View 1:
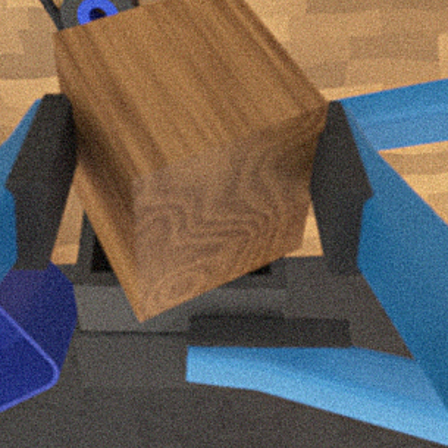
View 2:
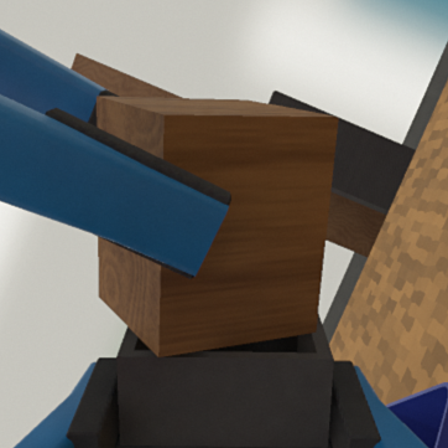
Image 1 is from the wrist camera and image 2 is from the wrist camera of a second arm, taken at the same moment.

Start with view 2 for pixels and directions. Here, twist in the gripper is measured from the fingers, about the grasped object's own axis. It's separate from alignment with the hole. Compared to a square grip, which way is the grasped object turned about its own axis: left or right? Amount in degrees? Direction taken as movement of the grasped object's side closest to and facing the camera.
Right, 28°

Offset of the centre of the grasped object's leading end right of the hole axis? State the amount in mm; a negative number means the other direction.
-6

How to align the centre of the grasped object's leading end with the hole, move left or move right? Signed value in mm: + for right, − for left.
6

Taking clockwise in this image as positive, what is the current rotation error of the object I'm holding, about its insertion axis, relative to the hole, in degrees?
-28°

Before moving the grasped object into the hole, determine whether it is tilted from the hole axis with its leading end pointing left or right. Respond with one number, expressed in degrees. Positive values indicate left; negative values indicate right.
2
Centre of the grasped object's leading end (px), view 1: (183, 214)
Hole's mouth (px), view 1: (184, 196)
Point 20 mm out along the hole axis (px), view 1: (185, 148)
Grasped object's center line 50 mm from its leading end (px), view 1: (186, 70)
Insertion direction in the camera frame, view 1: [-0.05, 0.70, 0.71]
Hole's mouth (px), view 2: (226, 318)
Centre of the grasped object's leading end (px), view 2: (203, 313)
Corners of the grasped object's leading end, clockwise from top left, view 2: (98, 296), (236, 281), (316, 332), (158, 357)
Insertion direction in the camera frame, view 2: [-0.02, 0.94, 0.35]
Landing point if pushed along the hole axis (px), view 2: (202, 318)
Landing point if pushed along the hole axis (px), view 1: (183, 217)
